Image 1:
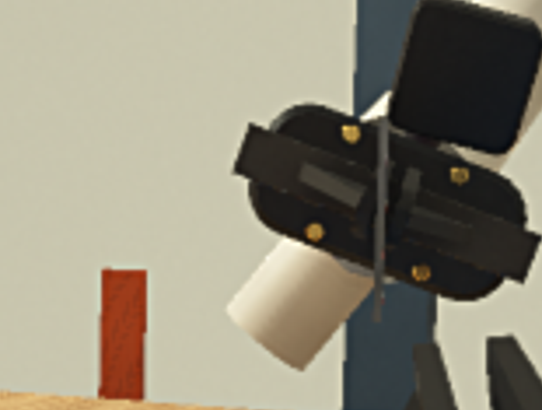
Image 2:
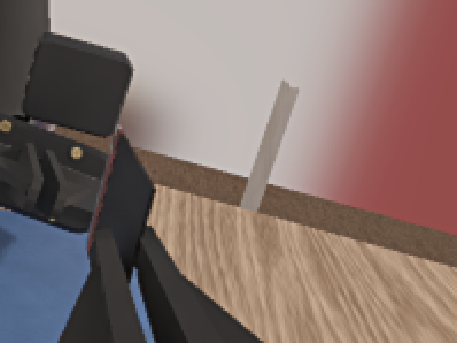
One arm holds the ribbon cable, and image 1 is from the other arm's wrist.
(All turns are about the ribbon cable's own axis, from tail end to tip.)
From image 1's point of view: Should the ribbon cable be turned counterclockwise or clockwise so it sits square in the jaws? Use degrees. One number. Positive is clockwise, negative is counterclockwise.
+19
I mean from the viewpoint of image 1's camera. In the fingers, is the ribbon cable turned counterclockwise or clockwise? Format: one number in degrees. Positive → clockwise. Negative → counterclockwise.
-19
